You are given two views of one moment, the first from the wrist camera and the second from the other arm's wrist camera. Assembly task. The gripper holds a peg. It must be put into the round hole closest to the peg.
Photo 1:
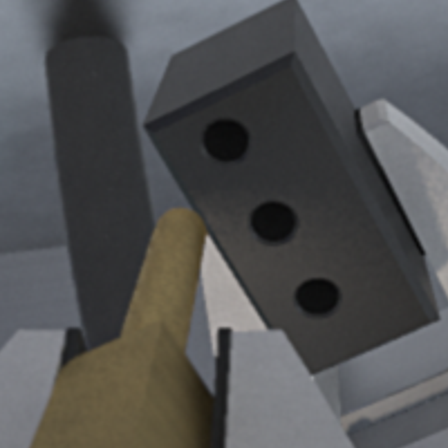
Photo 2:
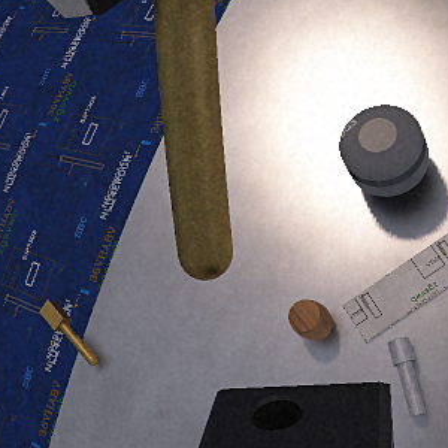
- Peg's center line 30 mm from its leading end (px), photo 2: (187, 55)
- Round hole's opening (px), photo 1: (225, 142)
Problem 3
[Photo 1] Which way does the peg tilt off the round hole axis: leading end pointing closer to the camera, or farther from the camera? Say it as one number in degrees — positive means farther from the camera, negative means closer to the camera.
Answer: +5
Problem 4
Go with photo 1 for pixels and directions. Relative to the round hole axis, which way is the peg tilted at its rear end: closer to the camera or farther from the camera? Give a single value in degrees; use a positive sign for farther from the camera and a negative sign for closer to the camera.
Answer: -5
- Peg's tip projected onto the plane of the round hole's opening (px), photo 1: (198, 161)
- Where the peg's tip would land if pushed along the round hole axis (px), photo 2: (238, 417)
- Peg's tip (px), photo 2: (208, 278)
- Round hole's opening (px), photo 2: (276, 412)
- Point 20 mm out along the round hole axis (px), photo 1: (216, 191)
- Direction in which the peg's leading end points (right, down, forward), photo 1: [-0.01, -0.14, 0.99]
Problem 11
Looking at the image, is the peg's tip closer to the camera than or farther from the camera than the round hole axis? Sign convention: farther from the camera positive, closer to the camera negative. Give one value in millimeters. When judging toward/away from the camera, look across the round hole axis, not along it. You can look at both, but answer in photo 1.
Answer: +5
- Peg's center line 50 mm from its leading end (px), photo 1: (137, 405)
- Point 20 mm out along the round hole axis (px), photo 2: (256, 297)
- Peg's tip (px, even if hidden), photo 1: (183, 223)
